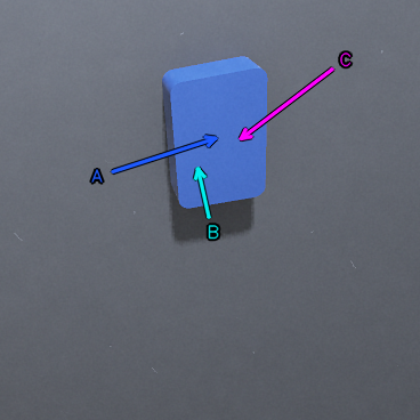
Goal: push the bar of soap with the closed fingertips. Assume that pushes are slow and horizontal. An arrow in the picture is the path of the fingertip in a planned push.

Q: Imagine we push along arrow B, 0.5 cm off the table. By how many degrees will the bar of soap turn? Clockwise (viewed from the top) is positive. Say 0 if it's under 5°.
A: 11
